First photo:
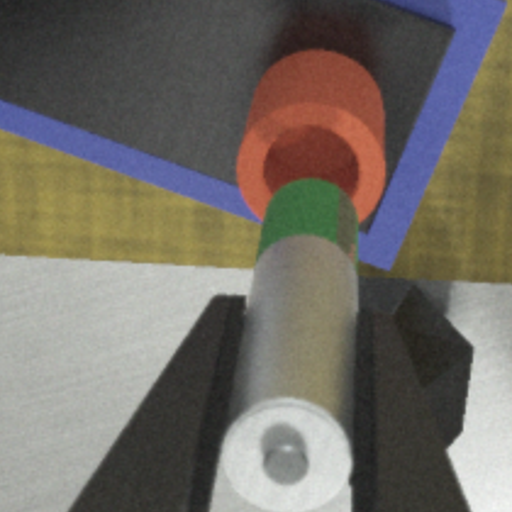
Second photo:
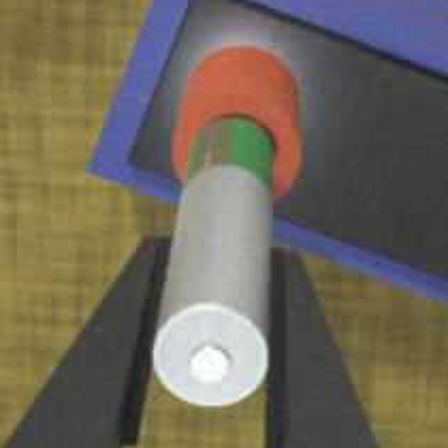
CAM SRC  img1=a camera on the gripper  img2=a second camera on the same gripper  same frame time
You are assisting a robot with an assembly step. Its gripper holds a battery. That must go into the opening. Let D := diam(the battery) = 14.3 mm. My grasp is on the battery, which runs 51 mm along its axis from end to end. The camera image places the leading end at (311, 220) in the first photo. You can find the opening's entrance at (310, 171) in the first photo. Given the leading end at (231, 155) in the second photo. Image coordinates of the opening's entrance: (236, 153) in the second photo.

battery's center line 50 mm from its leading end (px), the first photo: (286, 459)
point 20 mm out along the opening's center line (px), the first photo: (302, 239)
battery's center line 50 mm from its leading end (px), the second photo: (210, 358)
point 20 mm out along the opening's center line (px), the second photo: (230, 215)
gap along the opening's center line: 0.0079 m
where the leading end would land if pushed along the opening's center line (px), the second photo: (233, 133)
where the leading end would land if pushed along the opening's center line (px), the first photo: (313, 195)
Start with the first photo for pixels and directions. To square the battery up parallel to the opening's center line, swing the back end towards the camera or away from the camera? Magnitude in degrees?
0 degrees
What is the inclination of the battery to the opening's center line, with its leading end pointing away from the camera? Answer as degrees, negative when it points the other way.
0
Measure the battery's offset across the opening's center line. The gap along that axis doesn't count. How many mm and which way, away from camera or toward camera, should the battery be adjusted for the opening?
3.9 mm toward the camera.
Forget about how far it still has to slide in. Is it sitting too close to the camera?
No
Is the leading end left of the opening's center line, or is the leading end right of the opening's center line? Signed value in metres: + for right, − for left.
0.0009
